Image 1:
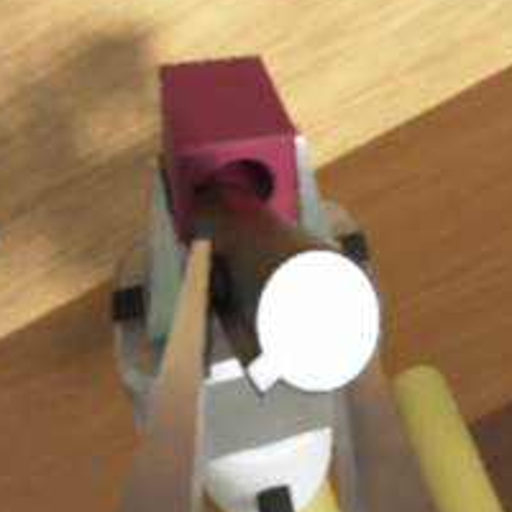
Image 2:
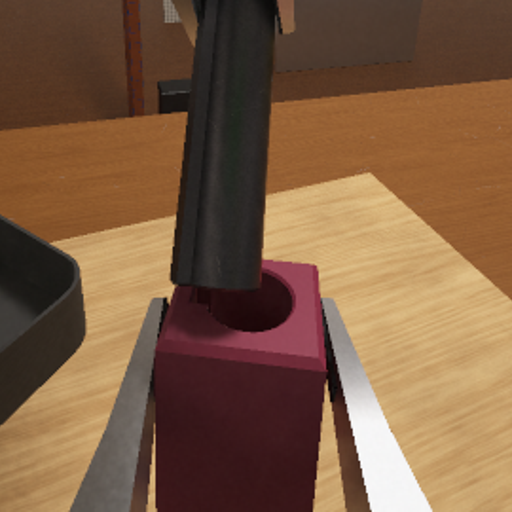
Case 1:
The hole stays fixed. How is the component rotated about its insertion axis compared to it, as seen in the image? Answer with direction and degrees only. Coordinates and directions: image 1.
counterclockwise 31 degrees
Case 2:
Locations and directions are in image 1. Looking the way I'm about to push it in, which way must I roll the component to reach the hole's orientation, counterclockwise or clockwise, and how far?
Clockwise, 31°.
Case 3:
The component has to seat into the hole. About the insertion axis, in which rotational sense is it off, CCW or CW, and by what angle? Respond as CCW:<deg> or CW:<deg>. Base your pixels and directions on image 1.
CCW:31
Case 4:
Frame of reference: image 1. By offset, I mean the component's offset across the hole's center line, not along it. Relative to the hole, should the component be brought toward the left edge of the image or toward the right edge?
It should be brought toward the right edge.
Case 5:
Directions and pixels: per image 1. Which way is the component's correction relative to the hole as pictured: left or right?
Right
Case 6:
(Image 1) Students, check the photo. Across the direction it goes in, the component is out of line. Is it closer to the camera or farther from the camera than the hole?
Farther
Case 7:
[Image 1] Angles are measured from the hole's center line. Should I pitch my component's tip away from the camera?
No.
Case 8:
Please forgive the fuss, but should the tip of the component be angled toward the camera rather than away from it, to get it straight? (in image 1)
Yes
